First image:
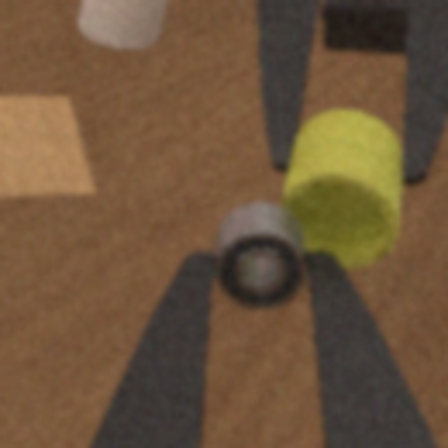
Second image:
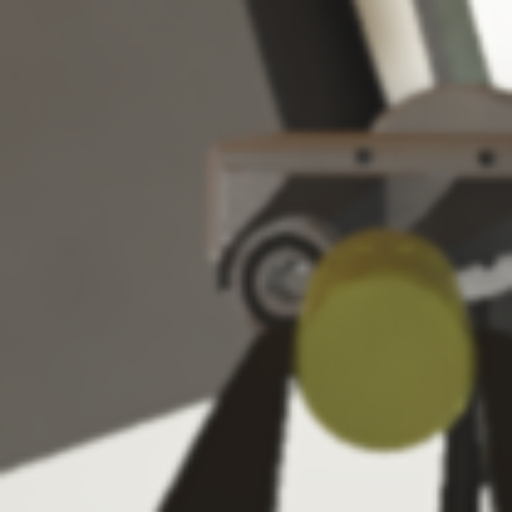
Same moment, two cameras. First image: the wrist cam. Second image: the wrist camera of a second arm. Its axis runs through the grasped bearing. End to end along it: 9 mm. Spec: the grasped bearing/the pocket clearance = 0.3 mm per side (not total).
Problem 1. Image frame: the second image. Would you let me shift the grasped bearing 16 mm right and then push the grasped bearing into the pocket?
No. Swing the grasped bearing's rear end 12 degrees left and 5 degrees towards the camera, pivoting on its leading end. Then make that move, and push it straight in.
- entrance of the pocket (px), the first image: [338, 223]
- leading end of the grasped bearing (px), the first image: [260, 242]
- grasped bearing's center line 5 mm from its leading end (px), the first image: [260, 258]
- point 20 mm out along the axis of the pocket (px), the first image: [327, 297]
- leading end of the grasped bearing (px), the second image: [286, 282]
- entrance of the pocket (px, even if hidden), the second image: [384, 308]
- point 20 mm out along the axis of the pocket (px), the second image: [384, 273]
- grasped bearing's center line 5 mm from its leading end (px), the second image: [295, 277]
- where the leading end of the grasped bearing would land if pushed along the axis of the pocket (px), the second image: [283, 292]
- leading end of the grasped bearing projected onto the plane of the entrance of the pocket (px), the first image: [265, 224]
